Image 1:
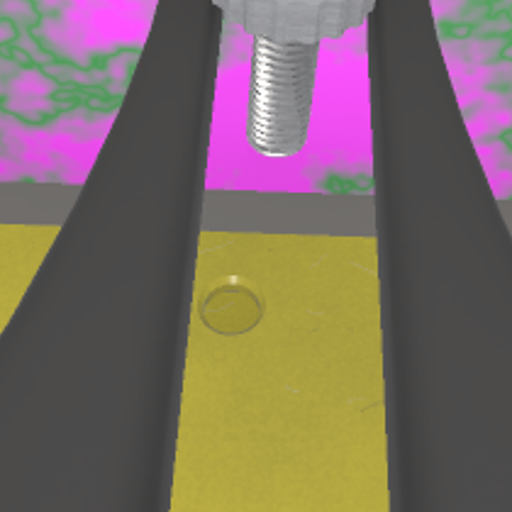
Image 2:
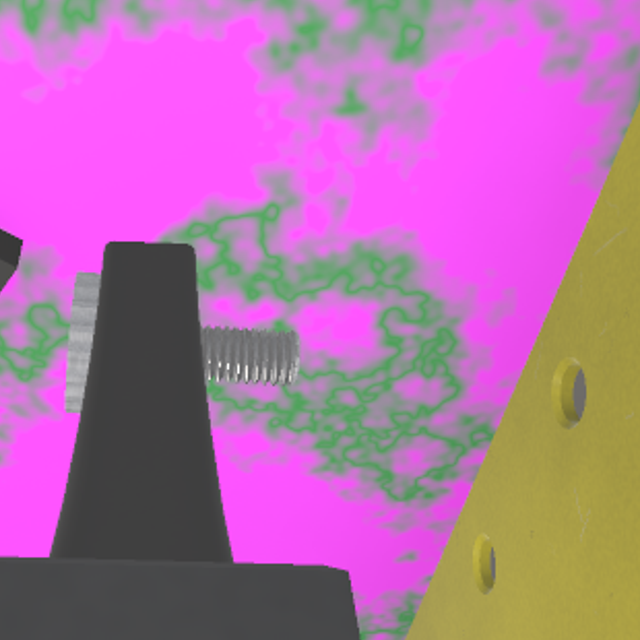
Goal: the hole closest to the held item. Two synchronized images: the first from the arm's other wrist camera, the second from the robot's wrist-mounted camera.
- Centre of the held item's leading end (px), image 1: (276, 135)
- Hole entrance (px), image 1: (231, 304)
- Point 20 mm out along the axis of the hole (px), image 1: (232, 224)
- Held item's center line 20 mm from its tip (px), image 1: (288, 19)
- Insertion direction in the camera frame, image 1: [-0.06, 0.76, 0.65]
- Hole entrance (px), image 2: (568, 392)
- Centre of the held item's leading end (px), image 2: (294, 359)
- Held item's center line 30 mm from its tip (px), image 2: (77, 342)
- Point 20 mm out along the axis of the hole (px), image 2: (432, 386)
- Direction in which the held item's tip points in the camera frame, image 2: [0.99, 0.08, 0.06]
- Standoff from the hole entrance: 41 mm
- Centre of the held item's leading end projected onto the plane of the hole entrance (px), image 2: (586, 372)
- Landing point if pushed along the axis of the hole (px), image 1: (268, 315)

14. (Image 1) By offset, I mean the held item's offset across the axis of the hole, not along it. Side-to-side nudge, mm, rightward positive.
-6 mm

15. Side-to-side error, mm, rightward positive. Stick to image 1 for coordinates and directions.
6 mm

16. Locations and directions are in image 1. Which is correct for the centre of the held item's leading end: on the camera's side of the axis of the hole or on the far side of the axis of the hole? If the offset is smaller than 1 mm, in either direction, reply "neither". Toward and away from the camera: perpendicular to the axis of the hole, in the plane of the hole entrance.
Camera's side

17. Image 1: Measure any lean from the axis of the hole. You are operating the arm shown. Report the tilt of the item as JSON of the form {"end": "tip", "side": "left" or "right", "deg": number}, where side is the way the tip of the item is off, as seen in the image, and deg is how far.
{"end": "tip", "side": "left", "deg": 2}

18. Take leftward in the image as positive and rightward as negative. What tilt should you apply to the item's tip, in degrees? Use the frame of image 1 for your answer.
-2°
